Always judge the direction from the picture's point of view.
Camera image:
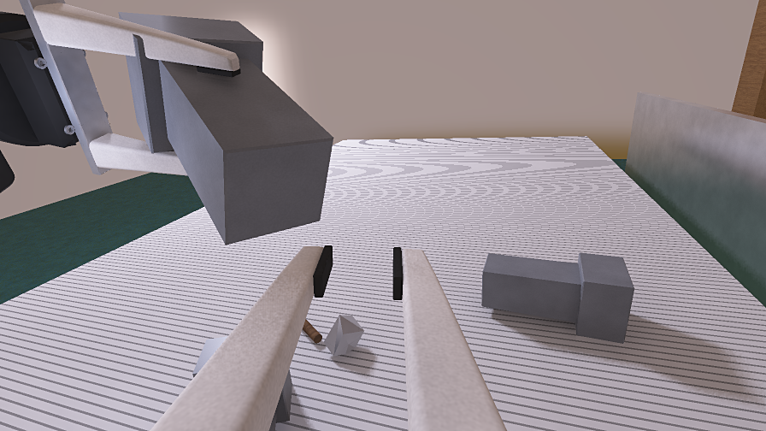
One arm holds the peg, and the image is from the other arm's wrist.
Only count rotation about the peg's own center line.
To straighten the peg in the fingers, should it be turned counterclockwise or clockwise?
Counterclockwise
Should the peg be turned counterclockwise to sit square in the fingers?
Yes
